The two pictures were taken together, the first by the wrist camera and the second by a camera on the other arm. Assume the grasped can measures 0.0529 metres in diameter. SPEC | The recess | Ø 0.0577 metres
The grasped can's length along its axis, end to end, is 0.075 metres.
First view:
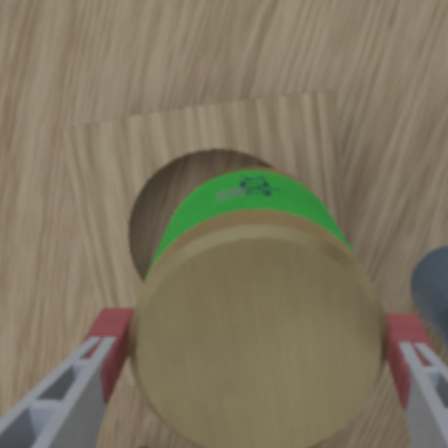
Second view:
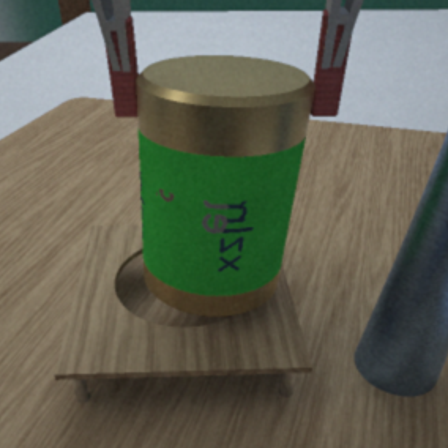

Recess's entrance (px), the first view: (218, 239)
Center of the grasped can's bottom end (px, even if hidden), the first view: (251, 248)
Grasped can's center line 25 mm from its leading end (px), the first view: (253, 275)
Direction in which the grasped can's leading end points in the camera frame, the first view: [-0.09, -0.41, 0.91]
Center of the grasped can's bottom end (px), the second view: (210, 276)
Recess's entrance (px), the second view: (184, 277)
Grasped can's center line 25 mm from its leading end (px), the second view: (214, 220)
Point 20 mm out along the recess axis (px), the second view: (183, 236)
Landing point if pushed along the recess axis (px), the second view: (210, 282)
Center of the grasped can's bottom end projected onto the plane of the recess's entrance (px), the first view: (251, 245)

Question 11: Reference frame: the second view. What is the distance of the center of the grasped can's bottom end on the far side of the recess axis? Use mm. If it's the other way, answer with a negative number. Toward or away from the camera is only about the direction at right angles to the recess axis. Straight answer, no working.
-3.1

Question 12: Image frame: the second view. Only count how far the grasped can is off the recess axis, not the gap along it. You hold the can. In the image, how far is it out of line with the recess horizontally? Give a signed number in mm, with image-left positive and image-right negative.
-10.2 mm

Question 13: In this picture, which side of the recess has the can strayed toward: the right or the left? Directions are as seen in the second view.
It has strayed toward the right.

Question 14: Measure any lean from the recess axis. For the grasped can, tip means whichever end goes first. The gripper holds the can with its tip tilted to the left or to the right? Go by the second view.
The tip is tilted to the left.

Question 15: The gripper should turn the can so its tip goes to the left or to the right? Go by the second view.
So the tip goes to the right.
